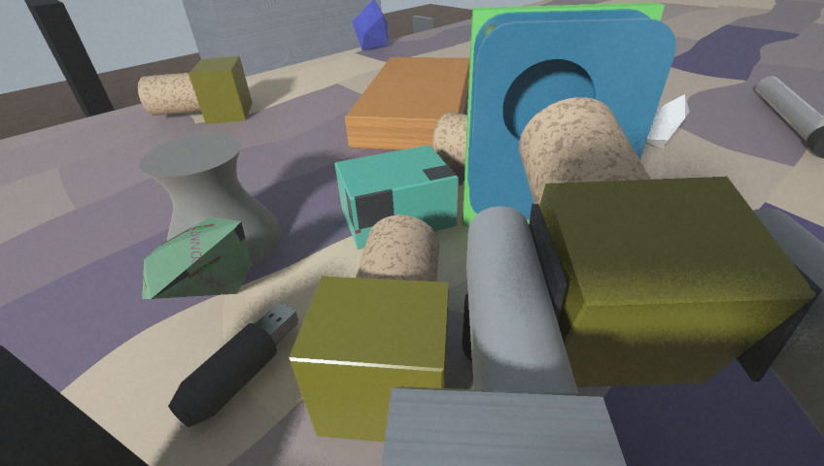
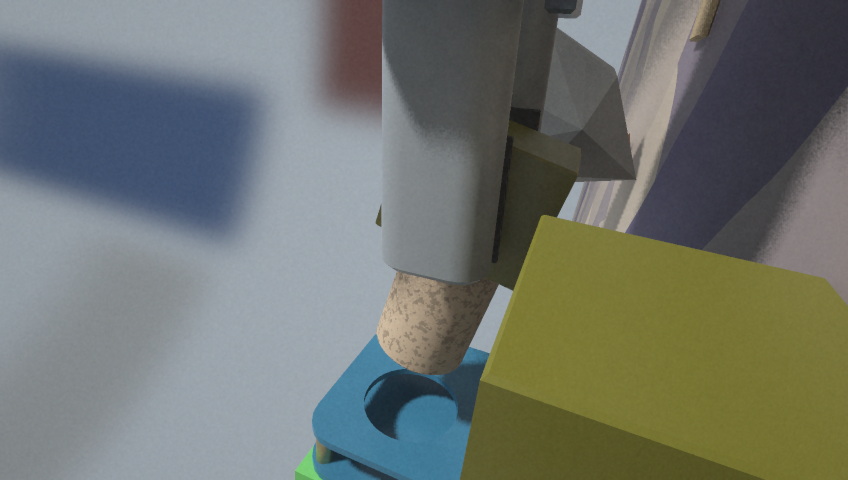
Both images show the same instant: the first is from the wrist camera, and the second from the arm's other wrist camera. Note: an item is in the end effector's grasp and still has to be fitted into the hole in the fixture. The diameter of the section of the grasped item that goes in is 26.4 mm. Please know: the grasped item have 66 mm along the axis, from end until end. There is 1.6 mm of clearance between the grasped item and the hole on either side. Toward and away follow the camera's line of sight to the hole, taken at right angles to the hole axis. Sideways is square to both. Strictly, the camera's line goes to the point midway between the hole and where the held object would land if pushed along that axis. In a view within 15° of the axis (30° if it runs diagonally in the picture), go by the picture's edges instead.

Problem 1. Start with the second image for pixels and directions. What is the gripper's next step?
Swing the item's tail end 12.3° to the left, pivoting on its tip. Then slide it straight in.
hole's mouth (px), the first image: (548, 106)
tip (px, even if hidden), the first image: (564, 134)
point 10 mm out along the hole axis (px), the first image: (554, 117)
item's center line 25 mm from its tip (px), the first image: (590, 195)
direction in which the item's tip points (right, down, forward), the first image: [-0.02, -0.76, 0.65]
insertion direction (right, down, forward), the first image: [0.05, -0.61, 0.79]
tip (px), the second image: (418, 345)
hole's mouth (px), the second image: (411, 402)
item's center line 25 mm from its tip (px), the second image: (447, 276)
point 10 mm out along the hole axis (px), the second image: (414, 377)
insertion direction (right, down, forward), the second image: [-0.11, 0.90, 0.43]
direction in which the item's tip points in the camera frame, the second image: [-0.31, 0.85, 0.43]
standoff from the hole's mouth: 22 mm
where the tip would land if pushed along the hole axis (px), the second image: (411, 401)
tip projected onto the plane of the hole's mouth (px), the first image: (548, 106)
